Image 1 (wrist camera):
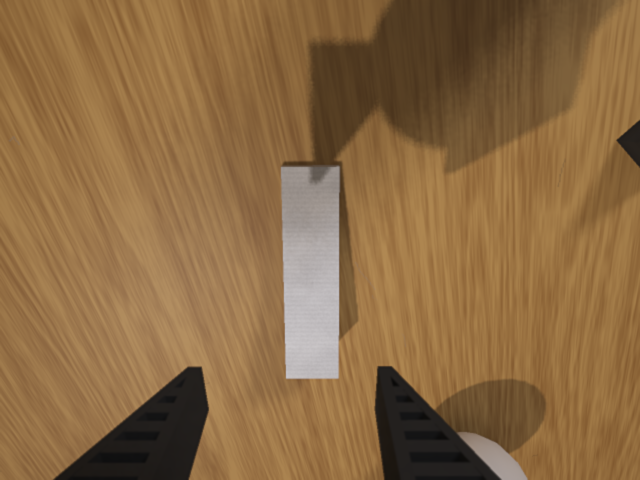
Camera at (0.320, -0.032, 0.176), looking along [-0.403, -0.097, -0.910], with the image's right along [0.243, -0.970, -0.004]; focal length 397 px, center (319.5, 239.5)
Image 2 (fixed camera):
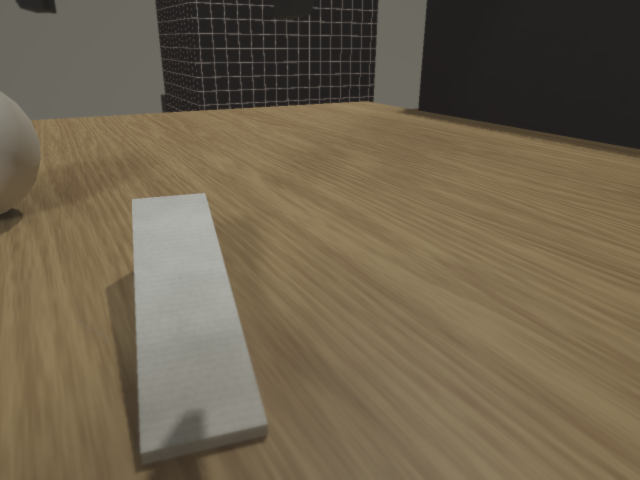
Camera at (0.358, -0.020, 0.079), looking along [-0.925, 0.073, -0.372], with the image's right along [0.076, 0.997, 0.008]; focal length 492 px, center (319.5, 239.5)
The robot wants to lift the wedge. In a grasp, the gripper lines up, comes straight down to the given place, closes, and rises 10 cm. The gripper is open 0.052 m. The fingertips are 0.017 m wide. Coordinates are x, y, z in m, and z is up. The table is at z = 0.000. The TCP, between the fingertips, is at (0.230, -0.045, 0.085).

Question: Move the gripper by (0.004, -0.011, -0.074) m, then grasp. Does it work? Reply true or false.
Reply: true

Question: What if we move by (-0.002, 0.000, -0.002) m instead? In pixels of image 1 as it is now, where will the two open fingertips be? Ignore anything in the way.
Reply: (206, 386) and (373, 385)

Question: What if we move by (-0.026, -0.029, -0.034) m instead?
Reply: (289, 385) and (414, 385)
